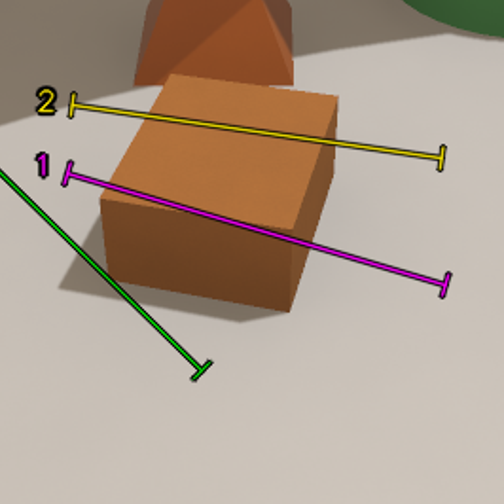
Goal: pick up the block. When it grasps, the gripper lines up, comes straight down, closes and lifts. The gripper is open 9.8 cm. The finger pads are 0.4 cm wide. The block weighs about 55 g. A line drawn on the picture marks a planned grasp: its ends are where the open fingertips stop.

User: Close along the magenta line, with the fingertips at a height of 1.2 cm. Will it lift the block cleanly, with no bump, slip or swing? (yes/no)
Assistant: yes
